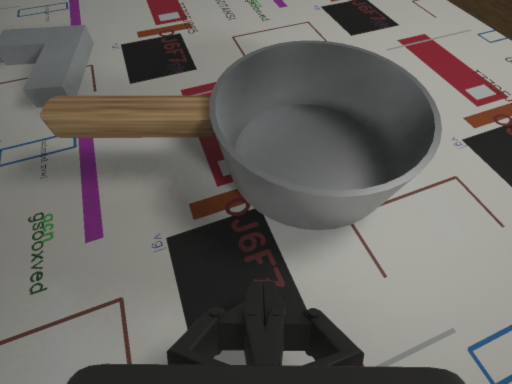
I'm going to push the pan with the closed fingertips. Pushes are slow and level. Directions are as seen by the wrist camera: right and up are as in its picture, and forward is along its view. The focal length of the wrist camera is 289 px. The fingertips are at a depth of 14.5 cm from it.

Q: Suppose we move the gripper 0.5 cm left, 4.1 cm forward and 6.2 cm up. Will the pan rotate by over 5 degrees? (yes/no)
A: yes

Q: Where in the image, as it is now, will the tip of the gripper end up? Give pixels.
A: (253, 174)

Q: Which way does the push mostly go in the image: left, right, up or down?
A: up

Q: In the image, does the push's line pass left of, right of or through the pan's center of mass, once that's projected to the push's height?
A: Left of it

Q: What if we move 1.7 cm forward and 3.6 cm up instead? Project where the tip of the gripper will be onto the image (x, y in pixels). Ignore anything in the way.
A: (262, 218)

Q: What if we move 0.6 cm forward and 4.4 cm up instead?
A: (262, 203)
